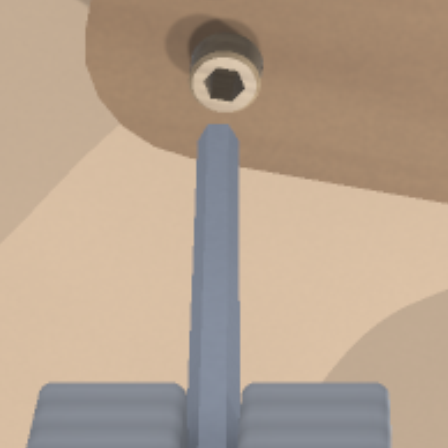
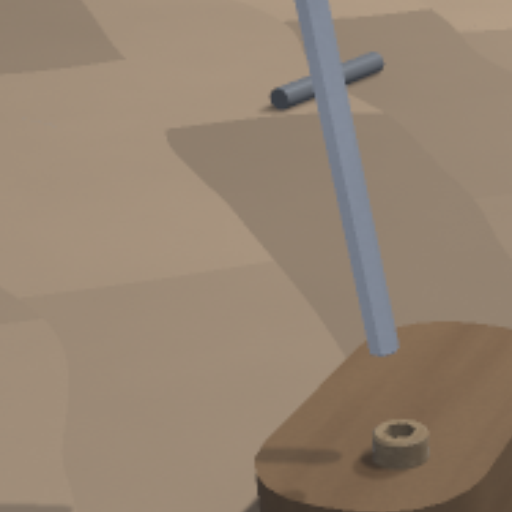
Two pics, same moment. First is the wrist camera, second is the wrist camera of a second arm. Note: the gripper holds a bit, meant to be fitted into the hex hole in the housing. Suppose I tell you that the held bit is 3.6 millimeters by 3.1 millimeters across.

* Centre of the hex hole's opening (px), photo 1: [224, 84]
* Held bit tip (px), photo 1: [218, 139]
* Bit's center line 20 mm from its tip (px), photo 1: [216, 257]
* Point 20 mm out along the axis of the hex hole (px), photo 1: [206, 220]
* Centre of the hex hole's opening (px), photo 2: [400, 430]
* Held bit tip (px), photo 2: [385, 351]
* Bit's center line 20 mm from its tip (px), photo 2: [350, 188]
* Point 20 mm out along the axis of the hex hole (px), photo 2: [390, 278]
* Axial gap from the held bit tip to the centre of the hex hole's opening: 10.4 mm
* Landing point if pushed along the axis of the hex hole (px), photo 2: [390, 429]
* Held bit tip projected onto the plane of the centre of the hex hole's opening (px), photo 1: [226, 73]
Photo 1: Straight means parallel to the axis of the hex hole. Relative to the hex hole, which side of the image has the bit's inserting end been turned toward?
Left
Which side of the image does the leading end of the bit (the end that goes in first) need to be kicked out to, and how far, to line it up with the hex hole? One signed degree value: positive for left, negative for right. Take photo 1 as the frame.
-3°
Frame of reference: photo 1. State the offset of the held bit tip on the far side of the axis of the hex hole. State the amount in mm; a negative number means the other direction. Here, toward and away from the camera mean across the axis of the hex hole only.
-1.3
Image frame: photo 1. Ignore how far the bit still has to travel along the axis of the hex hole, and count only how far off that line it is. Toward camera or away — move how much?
1.3 mm away from the camera.
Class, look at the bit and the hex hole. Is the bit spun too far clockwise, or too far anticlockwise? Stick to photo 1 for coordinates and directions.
anticlockwise
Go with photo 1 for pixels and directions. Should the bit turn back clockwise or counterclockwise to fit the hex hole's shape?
clockwise
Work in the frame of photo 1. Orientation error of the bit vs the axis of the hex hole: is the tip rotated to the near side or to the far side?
Far side
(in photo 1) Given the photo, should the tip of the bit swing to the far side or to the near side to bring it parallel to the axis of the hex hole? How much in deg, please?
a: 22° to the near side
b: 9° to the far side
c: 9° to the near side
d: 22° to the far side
c
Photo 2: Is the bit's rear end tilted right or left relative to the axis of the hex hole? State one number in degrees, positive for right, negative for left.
-7
